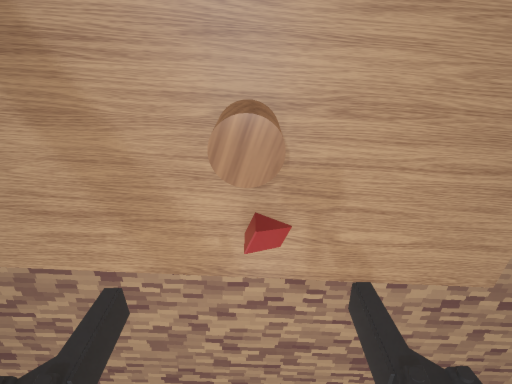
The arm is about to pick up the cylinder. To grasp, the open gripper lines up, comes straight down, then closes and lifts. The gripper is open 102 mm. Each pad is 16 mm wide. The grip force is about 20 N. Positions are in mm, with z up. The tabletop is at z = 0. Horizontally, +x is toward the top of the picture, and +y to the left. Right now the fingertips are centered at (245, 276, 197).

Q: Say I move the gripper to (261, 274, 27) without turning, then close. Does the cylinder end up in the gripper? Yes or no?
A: Yes
